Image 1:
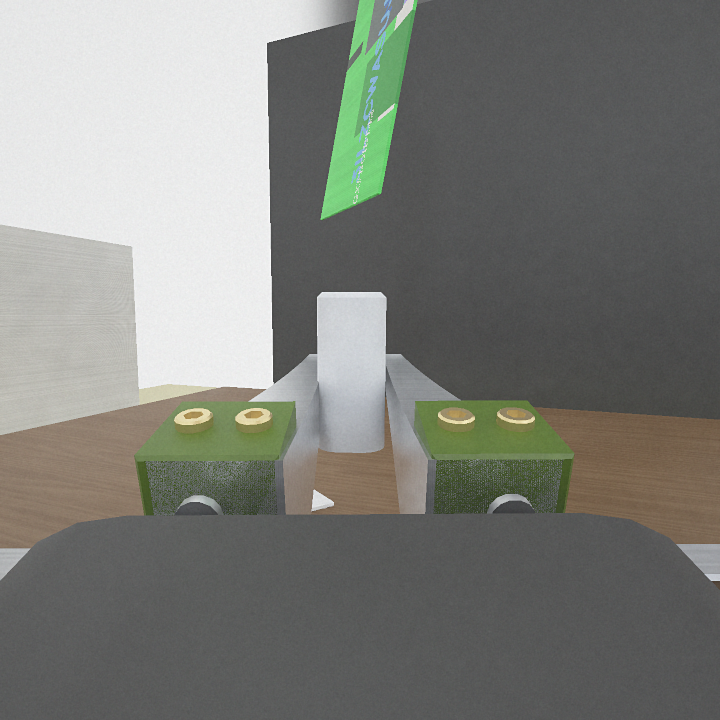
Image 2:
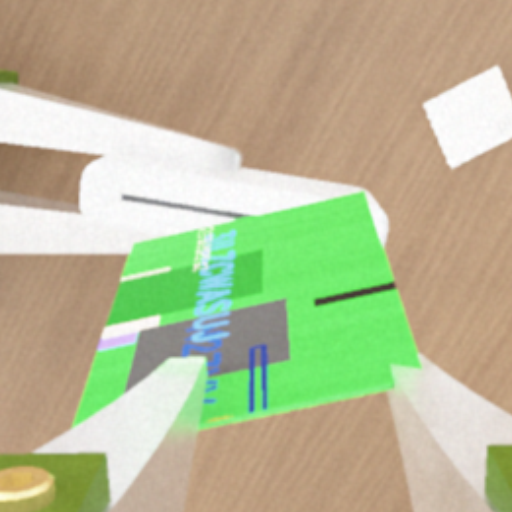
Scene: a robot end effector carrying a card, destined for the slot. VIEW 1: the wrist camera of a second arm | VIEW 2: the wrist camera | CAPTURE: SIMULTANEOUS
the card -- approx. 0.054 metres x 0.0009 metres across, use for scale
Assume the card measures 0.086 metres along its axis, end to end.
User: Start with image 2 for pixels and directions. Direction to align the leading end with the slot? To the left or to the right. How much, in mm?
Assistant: 5.7 mm left
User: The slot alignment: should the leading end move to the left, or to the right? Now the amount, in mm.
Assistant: 5.7 mm left
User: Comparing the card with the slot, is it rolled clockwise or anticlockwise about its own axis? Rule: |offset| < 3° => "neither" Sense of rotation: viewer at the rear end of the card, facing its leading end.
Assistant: anticlockwise
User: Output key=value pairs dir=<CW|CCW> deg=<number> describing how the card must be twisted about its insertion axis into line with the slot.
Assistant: dir=CW deg=22.2
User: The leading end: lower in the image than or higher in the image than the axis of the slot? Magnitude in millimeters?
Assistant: 3.0 mm higher
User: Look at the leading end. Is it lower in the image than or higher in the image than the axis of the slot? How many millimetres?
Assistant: 3.0 mm higher
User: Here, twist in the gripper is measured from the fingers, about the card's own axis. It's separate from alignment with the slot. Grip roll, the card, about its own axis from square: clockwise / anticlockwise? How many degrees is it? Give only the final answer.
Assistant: 11.7° anticlockwise
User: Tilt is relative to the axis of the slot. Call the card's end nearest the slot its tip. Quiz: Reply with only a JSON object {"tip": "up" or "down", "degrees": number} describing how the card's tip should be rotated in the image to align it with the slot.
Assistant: {"tip": "down", "degrees": 10.6}
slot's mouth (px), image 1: [357, 293]
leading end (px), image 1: [345, 209]
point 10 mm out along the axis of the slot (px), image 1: [357, 259]
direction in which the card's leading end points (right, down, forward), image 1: [-0.19, 0.98, 0.09]
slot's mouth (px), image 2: [229, 214]
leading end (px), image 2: [248, 218]
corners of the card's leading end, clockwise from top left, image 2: [139, 241], [358, 191], [359, 195], [140, 244]
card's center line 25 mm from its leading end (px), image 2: [247, 259]
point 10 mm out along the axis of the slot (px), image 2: [227, 221]
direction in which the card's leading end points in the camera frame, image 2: [-0.04, -0.49, 0.87]
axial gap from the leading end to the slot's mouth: 25.4 mm
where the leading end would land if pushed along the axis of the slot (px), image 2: [251, 202]
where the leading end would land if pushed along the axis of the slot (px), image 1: [345, 293]
